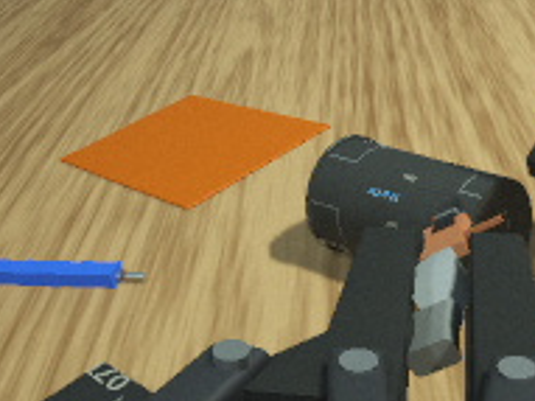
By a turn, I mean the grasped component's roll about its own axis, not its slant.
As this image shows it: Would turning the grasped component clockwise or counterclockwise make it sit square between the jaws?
Clockwise
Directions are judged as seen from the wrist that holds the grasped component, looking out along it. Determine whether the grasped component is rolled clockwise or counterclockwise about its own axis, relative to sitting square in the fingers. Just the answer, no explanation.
Counterclockwise
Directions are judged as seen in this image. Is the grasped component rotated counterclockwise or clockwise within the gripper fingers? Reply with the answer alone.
Counterclockwise
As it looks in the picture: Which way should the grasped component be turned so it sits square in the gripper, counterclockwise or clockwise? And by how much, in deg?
30° clockwise
